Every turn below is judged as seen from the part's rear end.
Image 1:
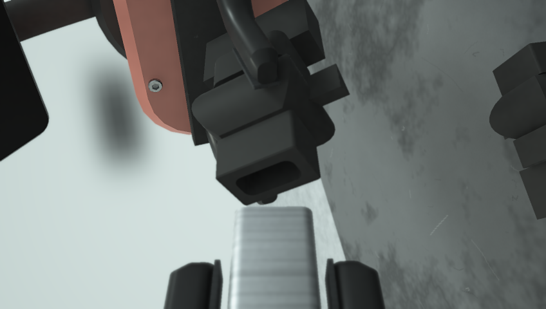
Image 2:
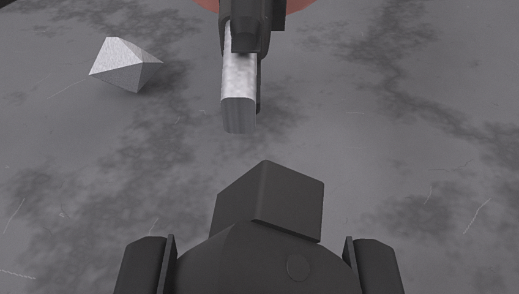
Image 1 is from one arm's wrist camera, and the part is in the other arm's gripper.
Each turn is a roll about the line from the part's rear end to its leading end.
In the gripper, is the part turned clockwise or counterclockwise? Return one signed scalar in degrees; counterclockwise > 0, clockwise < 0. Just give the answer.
-29
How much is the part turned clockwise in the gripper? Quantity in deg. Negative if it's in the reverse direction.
29
